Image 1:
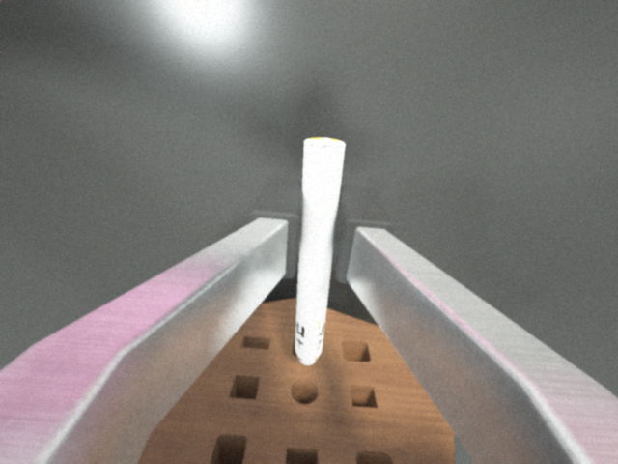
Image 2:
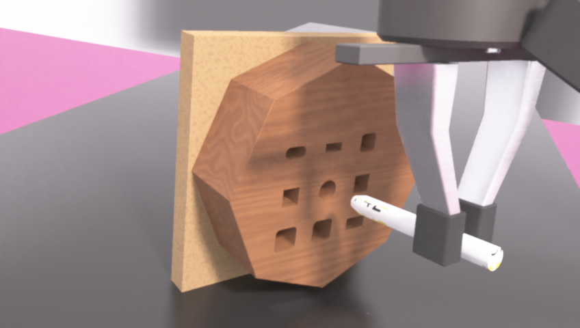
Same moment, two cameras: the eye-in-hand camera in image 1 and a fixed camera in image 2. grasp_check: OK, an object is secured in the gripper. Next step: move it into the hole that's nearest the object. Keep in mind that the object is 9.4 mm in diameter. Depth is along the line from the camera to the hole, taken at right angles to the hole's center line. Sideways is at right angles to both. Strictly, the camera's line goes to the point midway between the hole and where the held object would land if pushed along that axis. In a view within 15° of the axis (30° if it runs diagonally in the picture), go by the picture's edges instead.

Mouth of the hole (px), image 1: x=304, y=391
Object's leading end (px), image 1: x=307, y=357
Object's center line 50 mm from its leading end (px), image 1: x=316, y=240
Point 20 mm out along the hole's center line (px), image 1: x=308, y=353
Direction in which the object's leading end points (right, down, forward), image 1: [-0.06, 0.87, 0.49]
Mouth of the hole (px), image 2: x=327, y=190
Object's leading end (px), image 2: x=355, y=201
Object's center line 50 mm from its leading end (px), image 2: x=438, y=235
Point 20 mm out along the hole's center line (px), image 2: x=353, y=205
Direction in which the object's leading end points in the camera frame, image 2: [-0.61, -0.24, 0.75]
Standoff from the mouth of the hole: 20.4 mm
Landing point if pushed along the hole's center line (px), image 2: x=328, y=185
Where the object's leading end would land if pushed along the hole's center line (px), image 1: x=303, y=396
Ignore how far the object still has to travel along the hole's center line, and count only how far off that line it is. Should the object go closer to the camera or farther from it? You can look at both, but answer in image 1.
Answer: Farther
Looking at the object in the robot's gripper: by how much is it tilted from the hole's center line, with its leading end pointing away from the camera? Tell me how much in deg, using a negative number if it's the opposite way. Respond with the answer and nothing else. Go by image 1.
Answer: +7
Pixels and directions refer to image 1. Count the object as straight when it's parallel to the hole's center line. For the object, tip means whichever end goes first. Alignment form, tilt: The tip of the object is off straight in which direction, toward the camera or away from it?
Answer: The tip is off straight by 7° away from the camera.
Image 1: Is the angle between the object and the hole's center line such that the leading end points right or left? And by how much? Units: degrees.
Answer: Right, 1°
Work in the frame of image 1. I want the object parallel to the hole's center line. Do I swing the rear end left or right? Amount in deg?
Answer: Right, 1°
